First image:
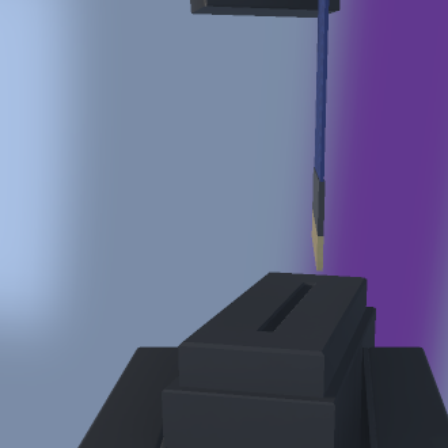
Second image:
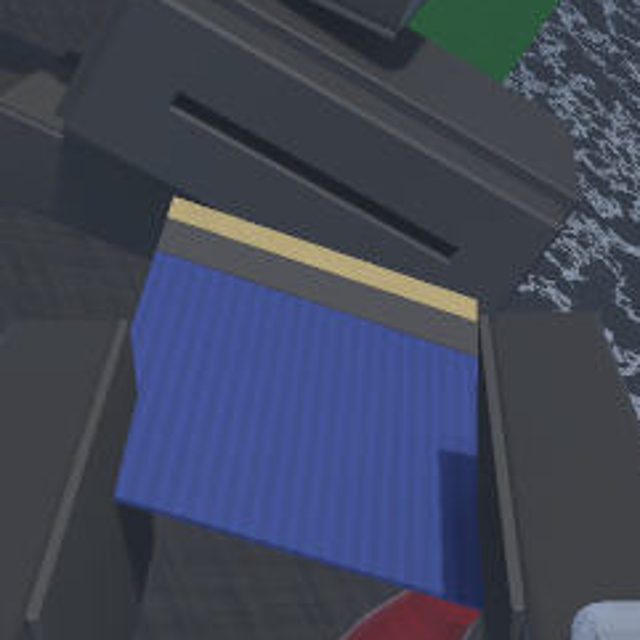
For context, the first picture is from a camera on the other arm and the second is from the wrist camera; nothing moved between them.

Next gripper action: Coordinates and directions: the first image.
Roll the held strip 11° clockwise, as seen from its rear end. Shift the held strip 3.3 mm left and 2.4 mm to the near side. Then guide it straight in.
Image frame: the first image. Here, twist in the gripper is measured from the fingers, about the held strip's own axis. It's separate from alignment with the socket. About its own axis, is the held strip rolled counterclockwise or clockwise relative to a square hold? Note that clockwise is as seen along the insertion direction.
clockwise
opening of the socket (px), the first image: (290, 303)
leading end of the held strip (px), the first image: (316, 251)
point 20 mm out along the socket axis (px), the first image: (292, 145)
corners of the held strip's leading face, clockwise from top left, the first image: (311, 236), (316, 236), (322, 270), (316, 270)
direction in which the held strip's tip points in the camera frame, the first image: [-0.03, 0.95, 0.32]
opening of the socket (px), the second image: (318, 180)
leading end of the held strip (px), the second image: (326, 252)
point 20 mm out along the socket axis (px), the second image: (303, 285)
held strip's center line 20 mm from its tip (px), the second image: (312, 369)
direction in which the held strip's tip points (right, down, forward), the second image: [0.01, -0.55, 0.83]
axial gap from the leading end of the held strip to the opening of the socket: 6.6 mm
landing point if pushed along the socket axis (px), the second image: (330, 219)
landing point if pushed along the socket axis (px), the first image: (315, 300)
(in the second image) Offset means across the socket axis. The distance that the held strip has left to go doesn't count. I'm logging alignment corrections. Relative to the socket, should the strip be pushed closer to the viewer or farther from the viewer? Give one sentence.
It should be pushed closer to the viewer.
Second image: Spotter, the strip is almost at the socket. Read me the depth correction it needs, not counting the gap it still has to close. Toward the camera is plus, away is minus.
+3.8 mm
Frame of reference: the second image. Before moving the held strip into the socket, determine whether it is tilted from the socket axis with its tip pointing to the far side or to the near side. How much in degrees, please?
0°
